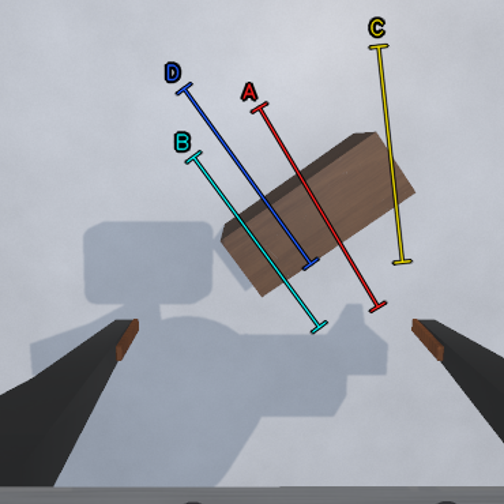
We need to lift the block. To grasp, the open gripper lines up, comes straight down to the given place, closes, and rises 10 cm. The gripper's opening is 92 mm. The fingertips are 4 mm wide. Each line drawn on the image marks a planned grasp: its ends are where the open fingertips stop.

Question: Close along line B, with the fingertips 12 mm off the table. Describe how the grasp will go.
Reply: It's held firmly, and lifts cleanly.
